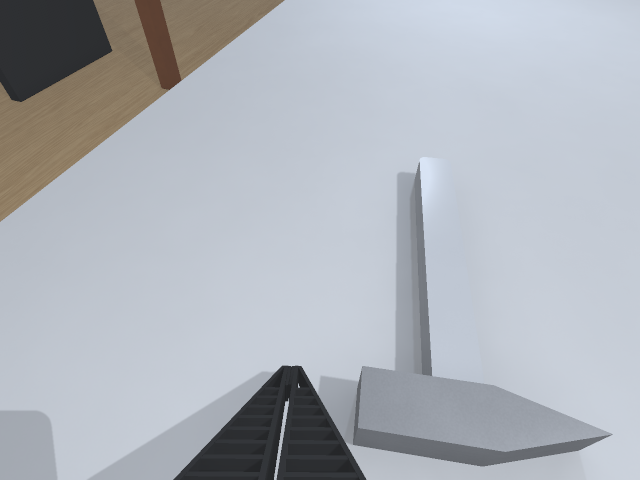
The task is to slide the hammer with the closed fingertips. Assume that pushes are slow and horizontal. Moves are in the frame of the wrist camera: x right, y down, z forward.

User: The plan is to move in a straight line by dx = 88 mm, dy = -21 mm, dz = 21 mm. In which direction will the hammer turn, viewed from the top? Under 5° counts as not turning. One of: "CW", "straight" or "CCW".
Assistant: CW

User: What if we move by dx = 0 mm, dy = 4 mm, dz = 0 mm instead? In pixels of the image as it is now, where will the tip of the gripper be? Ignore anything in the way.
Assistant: [291, 383]

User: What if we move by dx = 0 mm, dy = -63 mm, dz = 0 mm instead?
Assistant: [291, 221]

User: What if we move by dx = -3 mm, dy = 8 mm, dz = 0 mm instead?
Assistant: [283, 393]
